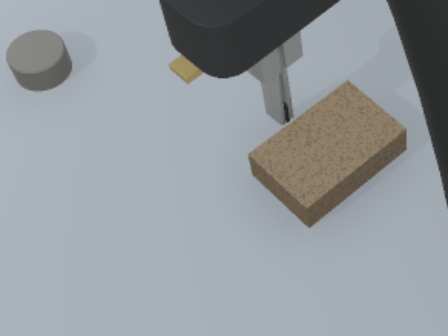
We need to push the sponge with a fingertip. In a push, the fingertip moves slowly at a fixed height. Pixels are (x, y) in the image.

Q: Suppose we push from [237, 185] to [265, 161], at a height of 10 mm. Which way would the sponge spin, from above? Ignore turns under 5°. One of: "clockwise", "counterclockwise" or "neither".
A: clockwise
